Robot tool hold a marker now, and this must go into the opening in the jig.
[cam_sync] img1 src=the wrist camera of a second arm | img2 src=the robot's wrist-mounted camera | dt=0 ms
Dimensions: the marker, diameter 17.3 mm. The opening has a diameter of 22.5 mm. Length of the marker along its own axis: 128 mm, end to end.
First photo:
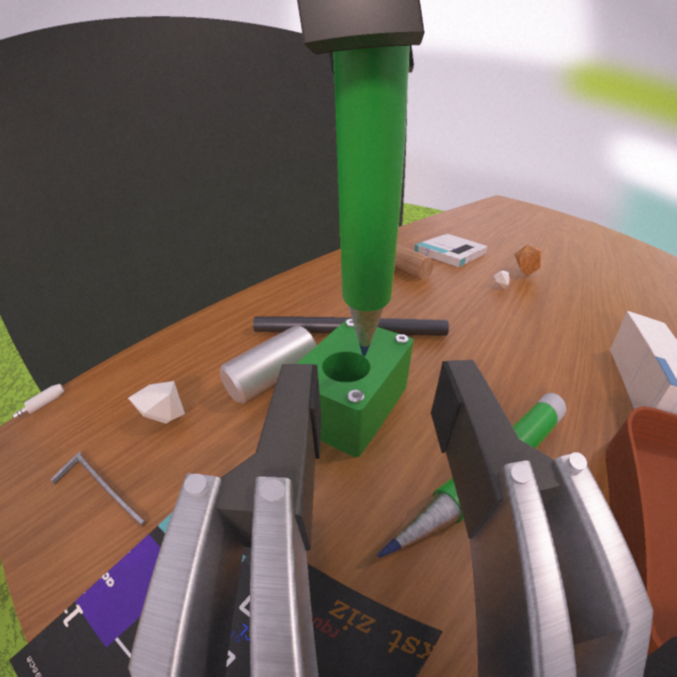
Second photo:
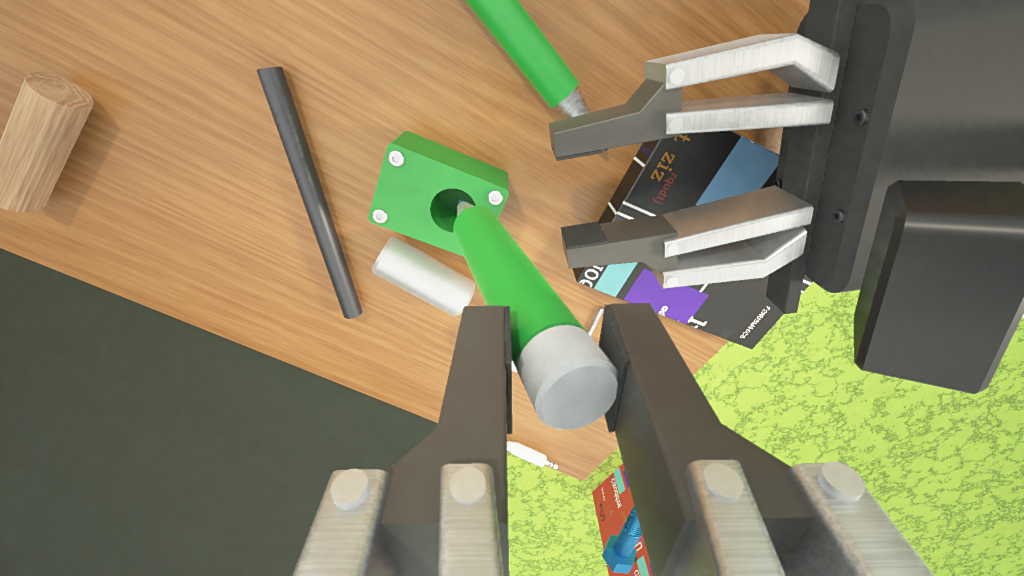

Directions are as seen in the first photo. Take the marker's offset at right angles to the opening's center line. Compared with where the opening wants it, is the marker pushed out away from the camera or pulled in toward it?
Pulled in
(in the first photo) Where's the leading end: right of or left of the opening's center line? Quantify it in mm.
right, 8 mm
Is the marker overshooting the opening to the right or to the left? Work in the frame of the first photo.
right
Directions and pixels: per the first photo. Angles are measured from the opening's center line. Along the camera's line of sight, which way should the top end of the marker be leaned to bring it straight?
Away from the camera
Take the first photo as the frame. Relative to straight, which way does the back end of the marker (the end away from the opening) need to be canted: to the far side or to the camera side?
Far side
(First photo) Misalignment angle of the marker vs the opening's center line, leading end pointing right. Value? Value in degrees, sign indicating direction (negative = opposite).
0
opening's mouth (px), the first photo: [346, 366]
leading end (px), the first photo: [364, 354]
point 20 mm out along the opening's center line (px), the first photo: [346, 329]
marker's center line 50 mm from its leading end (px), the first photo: [368, 258]
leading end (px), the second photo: [459, 201]
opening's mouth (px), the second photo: [453, 211]
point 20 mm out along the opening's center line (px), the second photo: [448, 226]
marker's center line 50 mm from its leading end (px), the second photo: [485, 242]
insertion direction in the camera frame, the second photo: [0.00, -0.47, 0.88]
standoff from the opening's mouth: 11 mm
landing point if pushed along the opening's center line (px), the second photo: [462, 194]
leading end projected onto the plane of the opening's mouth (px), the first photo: [363, 374]
